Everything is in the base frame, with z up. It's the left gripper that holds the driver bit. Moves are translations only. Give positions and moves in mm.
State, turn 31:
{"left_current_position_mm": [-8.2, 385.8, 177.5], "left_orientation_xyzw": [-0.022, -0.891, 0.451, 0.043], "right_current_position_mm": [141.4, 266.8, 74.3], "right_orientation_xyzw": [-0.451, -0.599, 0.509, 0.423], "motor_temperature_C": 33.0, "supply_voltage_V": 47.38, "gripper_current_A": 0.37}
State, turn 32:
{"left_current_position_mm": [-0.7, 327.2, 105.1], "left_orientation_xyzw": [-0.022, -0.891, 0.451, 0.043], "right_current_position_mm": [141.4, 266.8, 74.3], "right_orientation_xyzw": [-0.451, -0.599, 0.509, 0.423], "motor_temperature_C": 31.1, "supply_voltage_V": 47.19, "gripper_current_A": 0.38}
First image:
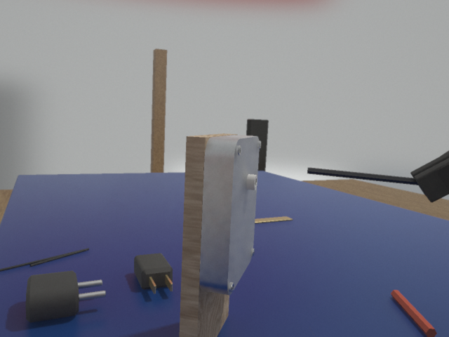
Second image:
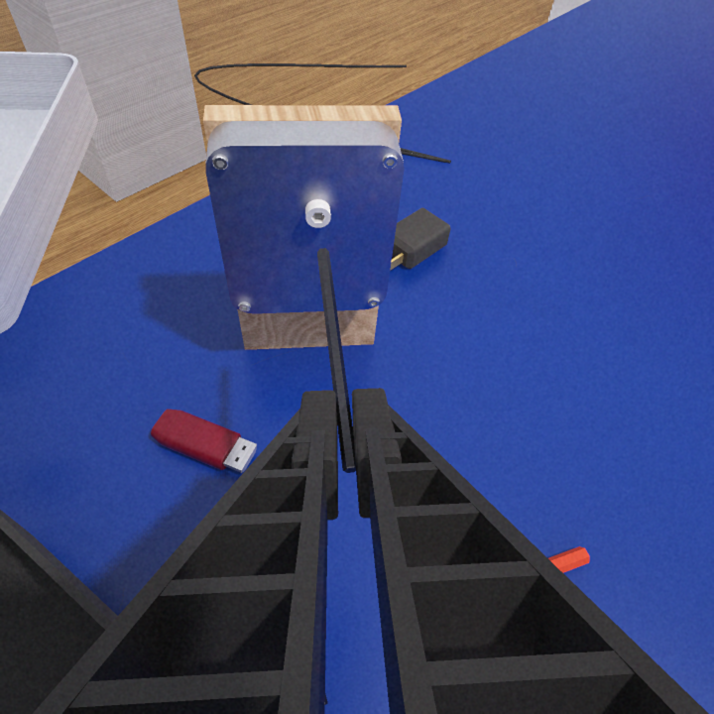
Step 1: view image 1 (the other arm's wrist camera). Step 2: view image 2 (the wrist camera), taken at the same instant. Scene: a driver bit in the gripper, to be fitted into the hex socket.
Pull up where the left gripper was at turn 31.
[-8.2, 385.8, 177.5]
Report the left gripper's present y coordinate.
327.2 mm
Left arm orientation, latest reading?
[-0.022, -0.891, 0.451, 0.043]
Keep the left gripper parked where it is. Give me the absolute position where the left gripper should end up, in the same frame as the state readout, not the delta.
[-0.7, 327.2, 105.1]
